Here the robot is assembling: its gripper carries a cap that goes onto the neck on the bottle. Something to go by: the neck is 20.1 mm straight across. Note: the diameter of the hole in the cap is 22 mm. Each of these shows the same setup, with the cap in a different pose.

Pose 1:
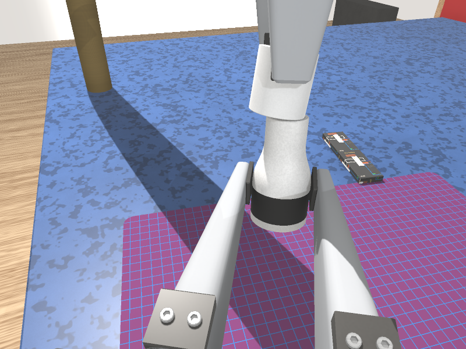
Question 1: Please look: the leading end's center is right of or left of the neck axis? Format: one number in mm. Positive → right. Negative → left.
-5.3
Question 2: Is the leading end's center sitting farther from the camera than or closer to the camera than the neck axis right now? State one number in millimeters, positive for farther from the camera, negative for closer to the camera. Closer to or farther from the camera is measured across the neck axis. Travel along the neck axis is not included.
-1.6
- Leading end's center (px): (276, 112)
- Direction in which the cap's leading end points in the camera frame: [-0.15, 0.91, 0.39]
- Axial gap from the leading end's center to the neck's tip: 1.7 mm

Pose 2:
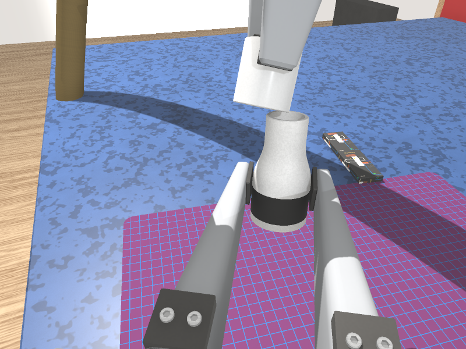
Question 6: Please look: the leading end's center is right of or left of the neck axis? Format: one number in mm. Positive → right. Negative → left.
-12.7
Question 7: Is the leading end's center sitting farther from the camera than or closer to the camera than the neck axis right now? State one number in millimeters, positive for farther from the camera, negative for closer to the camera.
-2.8
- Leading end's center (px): (260, 107)
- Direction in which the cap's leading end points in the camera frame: [-0.19, 0.97, 0.18]
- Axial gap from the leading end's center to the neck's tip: 3.8 mm

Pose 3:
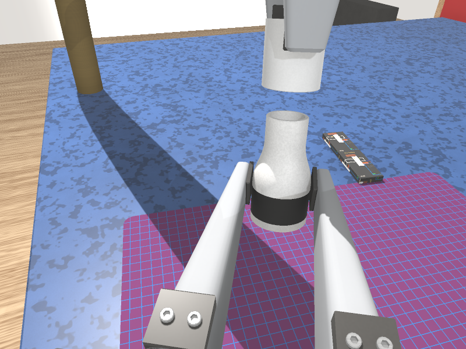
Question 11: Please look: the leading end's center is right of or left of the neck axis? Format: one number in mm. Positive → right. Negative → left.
0.0
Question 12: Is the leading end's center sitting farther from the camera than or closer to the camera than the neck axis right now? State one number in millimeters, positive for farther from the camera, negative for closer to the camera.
0.0
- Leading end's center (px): (290, 86)
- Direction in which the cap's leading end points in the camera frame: [-0.04, 0.91, 0.41]
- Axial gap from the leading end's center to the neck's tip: 13.4 mm

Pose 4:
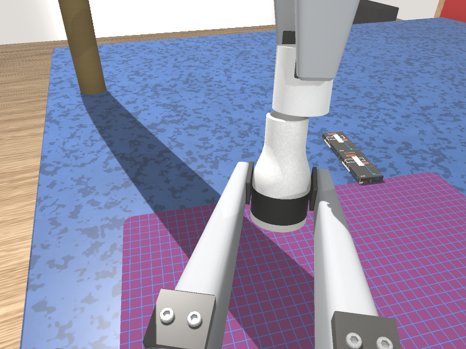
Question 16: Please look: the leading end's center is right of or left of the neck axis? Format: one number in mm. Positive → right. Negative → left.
+5.4
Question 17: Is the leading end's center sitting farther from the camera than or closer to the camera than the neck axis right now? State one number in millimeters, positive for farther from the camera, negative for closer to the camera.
+2.0
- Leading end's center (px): (300, 109)
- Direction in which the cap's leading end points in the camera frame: [-0.04, 0.91, 0.41]
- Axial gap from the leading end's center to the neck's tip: 2.7 mm

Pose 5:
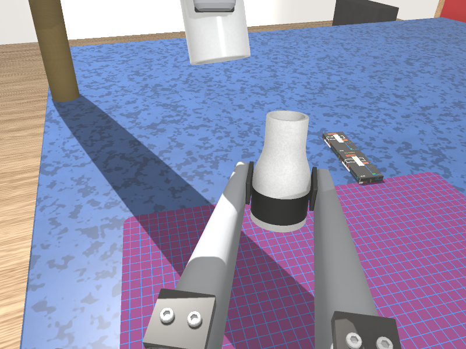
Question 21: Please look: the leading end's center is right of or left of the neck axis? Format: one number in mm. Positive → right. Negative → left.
-31.6
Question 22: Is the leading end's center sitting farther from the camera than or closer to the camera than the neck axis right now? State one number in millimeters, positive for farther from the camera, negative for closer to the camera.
-4.0
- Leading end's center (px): (220, 60)
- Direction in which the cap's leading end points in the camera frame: [0.14, 0.96, 0.25]
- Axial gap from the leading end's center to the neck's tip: 24.1 mm

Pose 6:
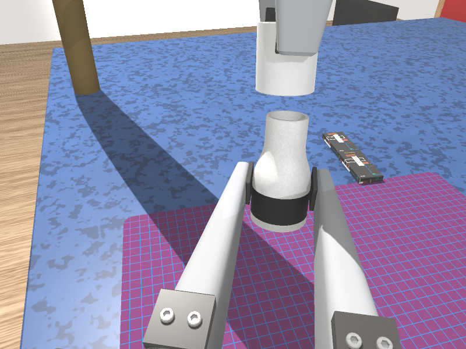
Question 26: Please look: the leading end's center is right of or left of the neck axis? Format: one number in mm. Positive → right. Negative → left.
-2.5
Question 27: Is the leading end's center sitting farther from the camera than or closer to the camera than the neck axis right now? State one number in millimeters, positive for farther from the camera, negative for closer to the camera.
-1.9
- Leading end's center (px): (284, 89)
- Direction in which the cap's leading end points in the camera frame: [-0.01, 0.91, 0.42]
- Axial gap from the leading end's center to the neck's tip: 12.2 mm

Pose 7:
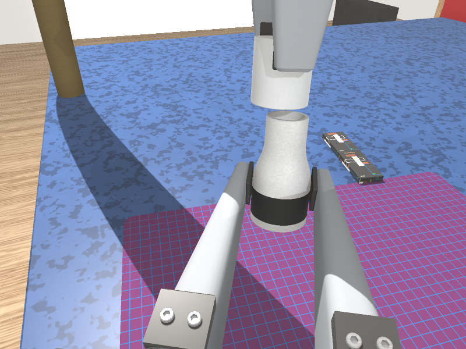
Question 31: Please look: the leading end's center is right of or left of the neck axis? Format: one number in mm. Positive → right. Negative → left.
-4.5
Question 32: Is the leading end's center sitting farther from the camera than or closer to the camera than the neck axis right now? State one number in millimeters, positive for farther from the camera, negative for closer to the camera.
-1.3
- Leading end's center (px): (279, 102)
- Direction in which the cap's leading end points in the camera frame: [-0.05, 0.91, 0.42]
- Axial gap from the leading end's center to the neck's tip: 6.1 mm

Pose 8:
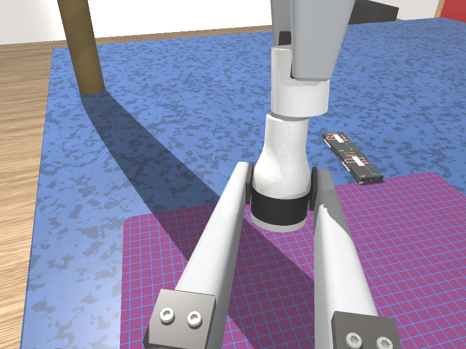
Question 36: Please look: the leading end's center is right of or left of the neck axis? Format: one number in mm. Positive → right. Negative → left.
+4.9
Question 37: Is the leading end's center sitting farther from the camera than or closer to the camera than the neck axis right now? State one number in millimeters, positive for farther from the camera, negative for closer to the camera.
+2.2
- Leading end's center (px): (298, 109)
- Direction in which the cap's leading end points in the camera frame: [0.03, 0.91, 0.42]
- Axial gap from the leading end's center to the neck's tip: 2.6 mm
